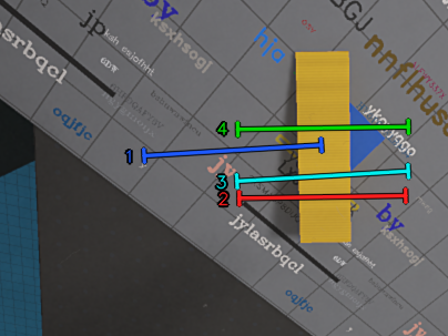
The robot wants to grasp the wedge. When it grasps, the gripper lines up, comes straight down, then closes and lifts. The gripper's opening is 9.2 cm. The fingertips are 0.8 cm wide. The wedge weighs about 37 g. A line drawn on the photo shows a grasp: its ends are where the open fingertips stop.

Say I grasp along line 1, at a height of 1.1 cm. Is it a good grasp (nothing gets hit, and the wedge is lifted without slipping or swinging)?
No.
